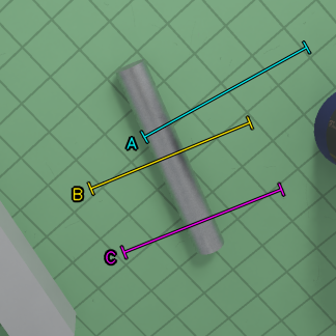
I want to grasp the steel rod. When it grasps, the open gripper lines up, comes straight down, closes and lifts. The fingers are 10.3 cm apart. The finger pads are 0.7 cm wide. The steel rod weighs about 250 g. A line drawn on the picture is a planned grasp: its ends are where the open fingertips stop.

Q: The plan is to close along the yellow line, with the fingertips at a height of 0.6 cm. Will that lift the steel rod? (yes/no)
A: yes
